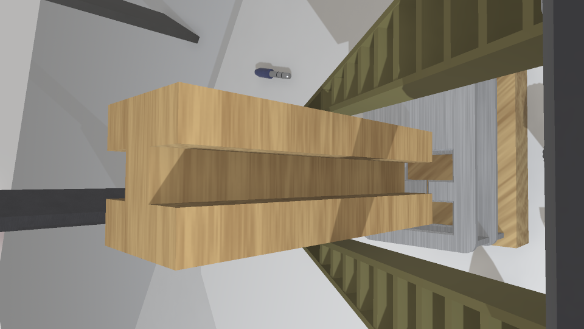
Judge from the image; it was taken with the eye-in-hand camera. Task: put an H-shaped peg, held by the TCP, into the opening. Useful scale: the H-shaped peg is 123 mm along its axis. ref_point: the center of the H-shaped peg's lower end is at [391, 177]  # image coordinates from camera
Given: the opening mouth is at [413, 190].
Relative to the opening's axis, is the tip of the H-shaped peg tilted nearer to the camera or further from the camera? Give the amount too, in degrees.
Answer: 0.0 deg

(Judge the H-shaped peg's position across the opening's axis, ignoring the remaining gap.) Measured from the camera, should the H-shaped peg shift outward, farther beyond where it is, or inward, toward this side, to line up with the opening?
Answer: Outward

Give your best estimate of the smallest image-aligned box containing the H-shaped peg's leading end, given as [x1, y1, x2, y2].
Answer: [356, 132, 432, 223]

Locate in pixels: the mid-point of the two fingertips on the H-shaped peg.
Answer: [301, 176]

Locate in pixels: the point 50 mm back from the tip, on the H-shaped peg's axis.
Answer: [323, 176]

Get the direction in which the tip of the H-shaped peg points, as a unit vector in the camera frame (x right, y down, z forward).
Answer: [0.70, 0.03, 0.71]

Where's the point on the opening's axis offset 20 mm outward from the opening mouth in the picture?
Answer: [394, 191]

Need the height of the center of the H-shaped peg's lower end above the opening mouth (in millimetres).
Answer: 35.6 mm

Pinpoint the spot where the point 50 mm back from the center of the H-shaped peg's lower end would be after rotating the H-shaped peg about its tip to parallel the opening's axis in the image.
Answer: [323, 176]

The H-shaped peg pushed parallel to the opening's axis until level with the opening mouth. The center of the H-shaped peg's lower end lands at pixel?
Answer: [425, 177]
